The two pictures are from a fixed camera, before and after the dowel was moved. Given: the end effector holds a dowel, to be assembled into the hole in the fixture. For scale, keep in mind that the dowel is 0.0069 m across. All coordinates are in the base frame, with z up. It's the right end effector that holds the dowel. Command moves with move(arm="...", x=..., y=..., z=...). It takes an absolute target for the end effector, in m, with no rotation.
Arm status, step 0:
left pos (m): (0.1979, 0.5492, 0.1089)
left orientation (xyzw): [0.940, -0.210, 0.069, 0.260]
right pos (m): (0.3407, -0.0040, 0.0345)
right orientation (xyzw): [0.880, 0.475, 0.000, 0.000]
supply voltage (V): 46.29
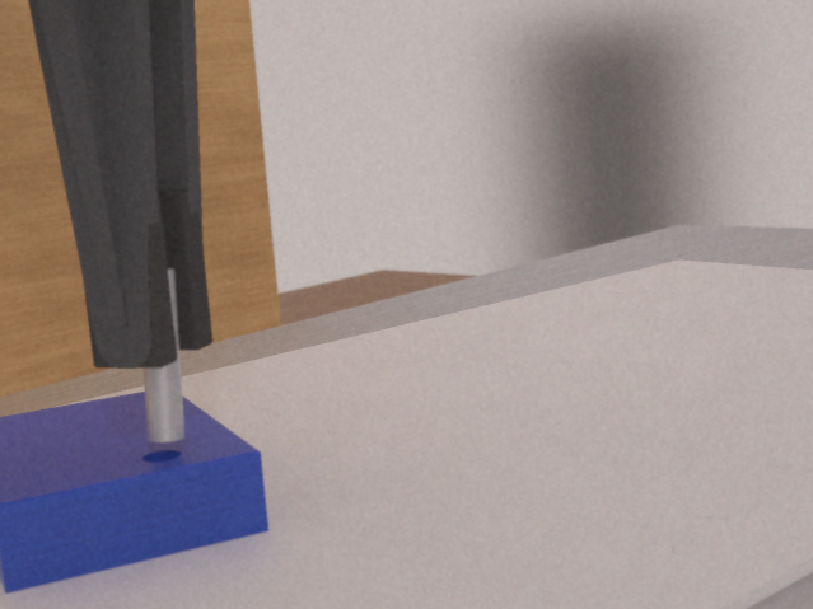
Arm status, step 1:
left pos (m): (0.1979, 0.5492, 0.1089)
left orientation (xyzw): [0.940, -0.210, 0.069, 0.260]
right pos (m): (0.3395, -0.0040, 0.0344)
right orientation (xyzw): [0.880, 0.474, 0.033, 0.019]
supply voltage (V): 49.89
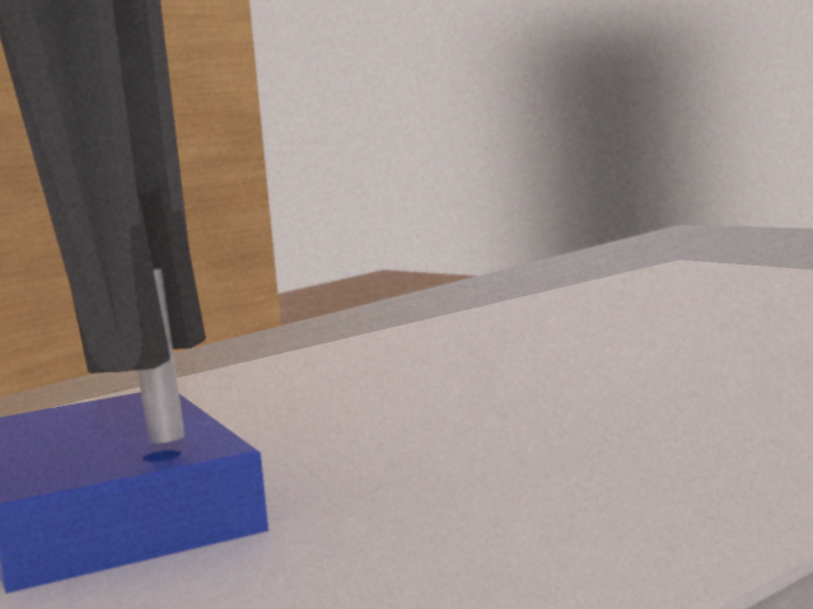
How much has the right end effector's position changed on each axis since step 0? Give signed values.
(-0.0012, 0.0000, -0.0001)
